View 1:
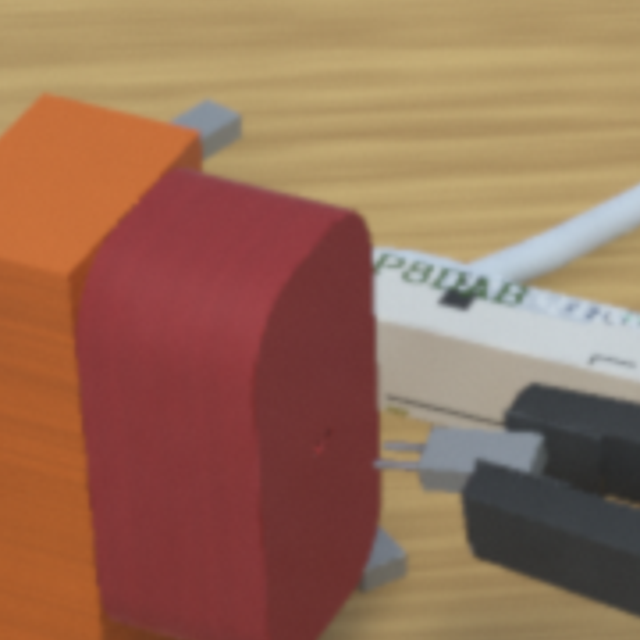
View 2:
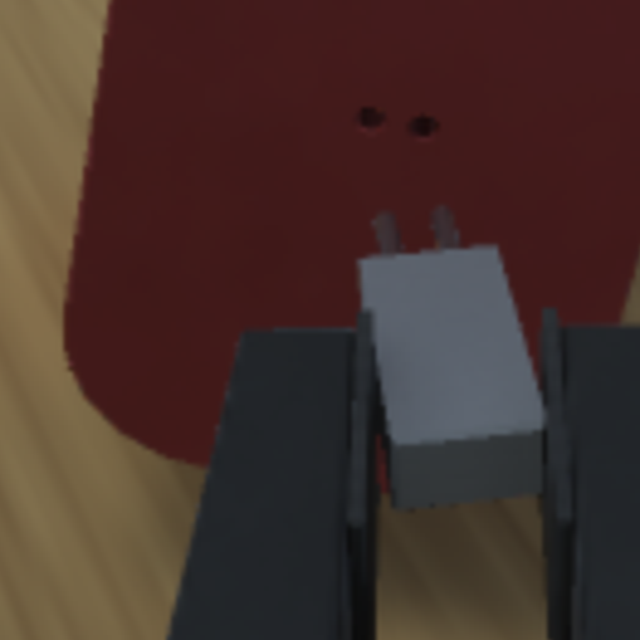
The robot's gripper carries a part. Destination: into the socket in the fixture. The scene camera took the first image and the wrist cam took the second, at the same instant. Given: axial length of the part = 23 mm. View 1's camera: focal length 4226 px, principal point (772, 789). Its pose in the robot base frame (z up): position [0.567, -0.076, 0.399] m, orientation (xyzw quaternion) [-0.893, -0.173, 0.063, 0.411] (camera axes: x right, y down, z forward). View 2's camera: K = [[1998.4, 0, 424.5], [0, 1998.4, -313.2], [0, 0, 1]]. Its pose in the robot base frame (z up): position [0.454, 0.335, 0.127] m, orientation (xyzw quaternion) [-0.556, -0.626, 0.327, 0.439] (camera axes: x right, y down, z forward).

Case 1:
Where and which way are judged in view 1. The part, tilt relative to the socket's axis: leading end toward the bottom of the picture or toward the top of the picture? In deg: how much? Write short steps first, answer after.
Leading end at (381, 454)
20 mm back along its center line: (517, 465)
If it were straight, that would be at (513, 489)
The difference has a component of 24.5 px toward the top of the picture
At about 7.32 px/mm, that's 24.5 / 7.32 = 3.3 mm
Its rear end leans asin(3.3 / 20) = 9° that way, so its leading end points toward the bottom of the picture
Answer: 9 degrees down
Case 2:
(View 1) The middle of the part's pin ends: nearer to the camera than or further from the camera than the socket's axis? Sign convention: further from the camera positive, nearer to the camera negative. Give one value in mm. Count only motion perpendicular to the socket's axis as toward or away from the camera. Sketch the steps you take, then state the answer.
View 1: leading end at (381, 454), socket at (323, 441)
View 2: leading end at (413, 218), socket at (397, 124)
Let g be the gap along the axis, d the offset away from view 1's camera, and s the offset downward in view 1
s ≈ -0.2 mm
In view 1 it looks 8.1 mm out along the axis: 0.93 g + 0.37 d = 8.1
In view 2 it looks 1.1 mm across the axis (right is positive): 0.65 d - 0.76 s = 1.1
Solving: g = 8.1 mm, d = 1.5 mm
Answer: 1.5
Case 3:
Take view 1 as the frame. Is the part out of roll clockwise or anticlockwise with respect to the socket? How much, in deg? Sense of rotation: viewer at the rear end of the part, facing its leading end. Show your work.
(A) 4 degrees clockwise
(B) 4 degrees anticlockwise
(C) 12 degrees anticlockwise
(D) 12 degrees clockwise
Across its leading end, its midline runs from (376, 467) to (386, 442)
Matched to the socket, that would run from (375, 464) to (386, 445)
So it's rolled about 12° anticlockwise
Answer: C
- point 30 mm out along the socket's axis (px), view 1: (522, 493)
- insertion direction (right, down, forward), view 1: [-0.93, -0.26, 0.25]
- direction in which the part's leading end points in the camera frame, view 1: [-0.96, -0.09, 0.26]
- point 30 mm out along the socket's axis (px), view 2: (392, 480)
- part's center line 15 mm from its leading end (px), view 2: (448, 371)
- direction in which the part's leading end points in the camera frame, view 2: [-0.13, -0.30, 0.94]
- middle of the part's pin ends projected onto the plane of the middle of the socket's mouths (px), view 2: (413, 137)
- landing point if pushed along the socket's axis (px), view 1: (327, 440)
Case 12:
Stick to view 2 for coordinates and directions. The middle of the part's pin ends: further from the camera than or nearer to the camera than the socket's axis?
further
